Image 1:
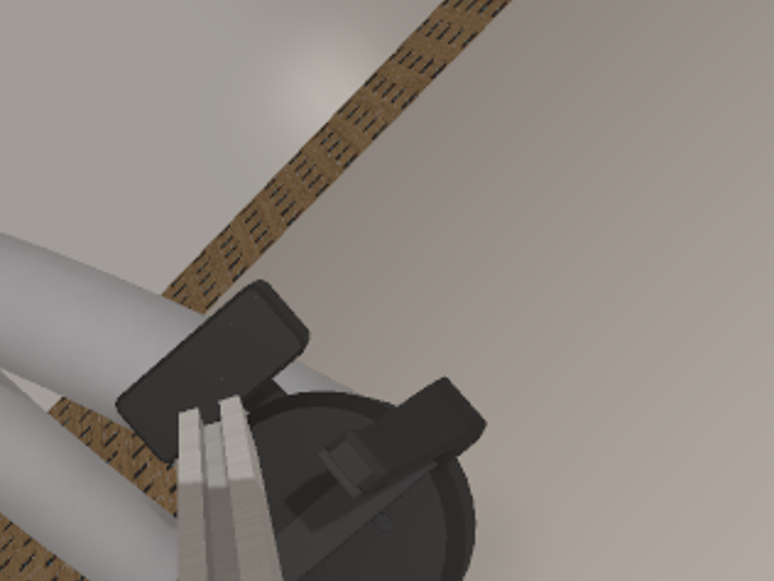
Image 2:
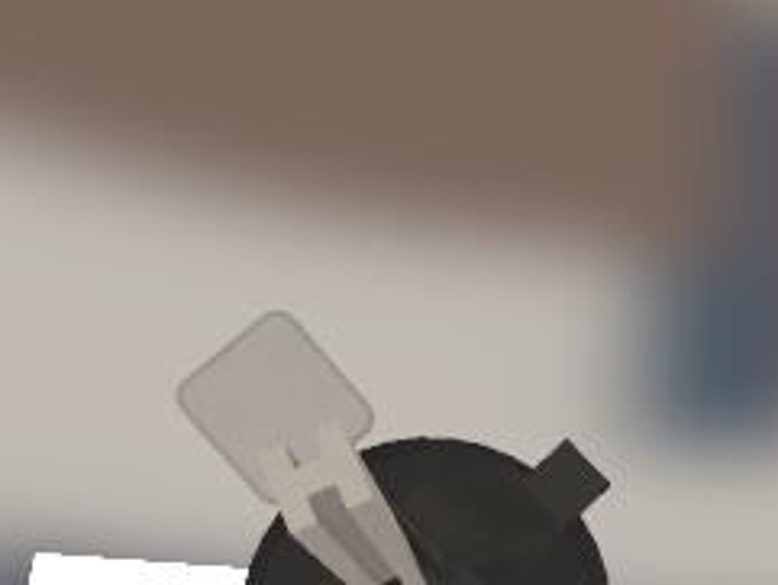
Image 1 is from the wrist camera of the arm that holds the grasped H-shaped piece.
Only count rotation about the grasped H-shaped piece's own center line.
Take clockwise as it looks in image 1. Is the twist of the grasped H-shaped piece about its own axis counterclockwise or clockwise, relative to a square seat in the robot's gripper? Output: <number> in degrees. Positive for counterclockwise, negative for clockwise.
+19.1
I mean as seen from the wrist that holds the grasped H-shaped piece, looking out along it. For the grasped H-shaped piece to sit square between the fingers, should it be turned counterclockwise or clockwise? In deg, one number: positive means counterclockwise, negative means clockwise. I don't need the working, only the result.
-19.1
